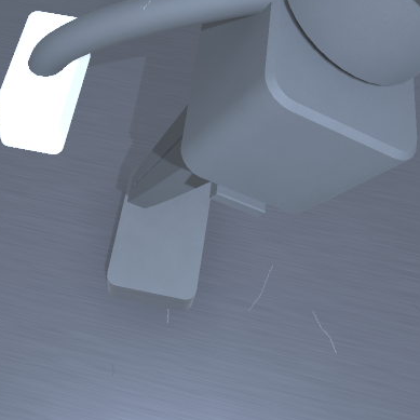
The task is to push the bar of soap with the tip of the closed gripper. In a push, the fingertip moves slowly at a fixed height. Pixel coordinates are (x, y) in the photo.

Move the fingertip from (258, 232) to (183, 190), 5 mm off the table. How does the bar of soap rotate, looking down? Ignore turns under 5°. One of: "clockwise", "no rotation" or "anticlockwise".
anticlockwise
